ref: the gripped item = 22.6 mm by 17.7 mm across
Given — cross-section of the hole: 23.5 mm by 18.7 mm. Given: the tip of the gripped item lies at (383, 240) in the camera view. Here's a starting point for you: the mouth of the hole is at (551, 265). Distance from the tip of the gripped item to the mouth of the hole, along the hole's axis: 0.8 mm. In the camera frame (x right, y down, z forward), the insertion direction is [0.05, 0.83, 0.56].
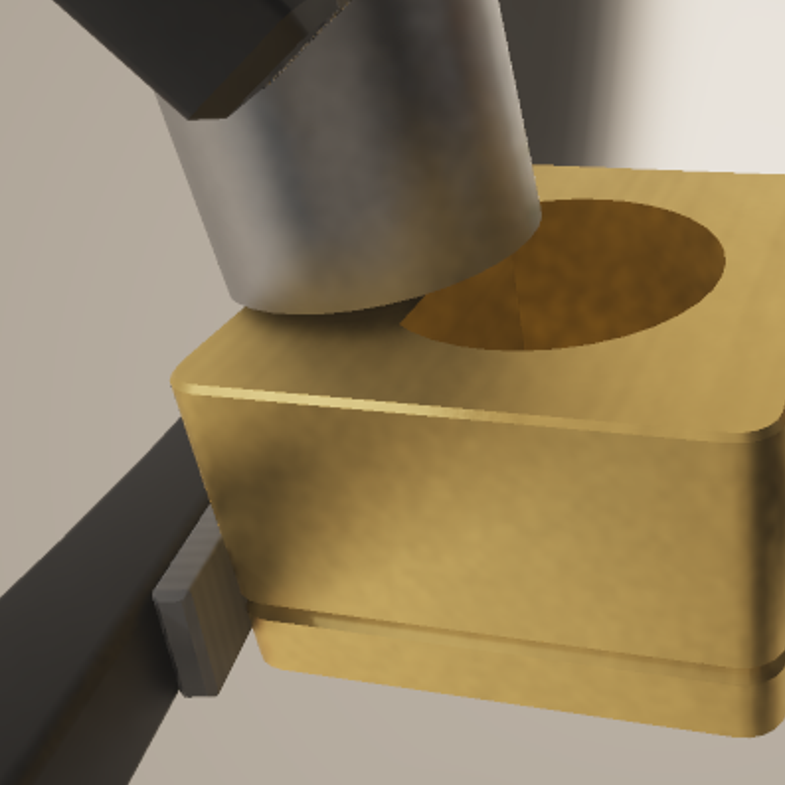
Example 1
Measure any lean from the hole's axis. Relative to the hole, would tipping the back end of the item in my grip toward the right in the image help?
Yes
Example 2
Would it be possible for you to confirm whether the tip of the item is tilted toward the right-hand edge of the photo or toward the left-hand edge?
It is tilted toward the right-hand edge.
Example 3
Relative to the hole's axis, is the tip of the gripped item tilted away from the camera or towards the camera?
Towards
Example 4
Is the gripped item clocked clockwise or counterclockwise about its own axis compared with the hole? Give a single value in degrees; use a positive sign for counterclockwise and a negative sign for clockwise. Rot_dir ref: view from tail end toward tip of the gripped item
-3
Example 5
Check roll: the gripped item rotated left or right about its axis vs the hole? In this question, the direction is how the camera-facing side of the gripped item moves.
Left
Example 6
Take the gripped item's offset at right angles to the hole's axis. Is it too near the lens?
No
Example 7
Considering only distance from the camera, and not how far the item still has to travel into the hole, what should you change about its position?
Move it closer to the camera
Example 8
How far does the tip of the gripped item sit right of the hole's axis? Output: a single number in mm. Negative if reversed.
-11.1
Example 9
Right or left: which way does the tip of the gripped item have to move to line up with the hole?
Right
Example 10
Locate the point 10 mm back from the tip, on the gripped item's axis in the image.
(343, 99)
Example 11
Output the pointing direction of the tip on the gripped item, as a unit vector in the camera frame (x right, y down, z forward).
[0.14, 0.83, 0.54]
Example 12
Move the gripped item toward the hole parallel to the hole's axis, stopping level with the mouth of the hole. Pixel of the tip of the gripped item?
(385, 250)
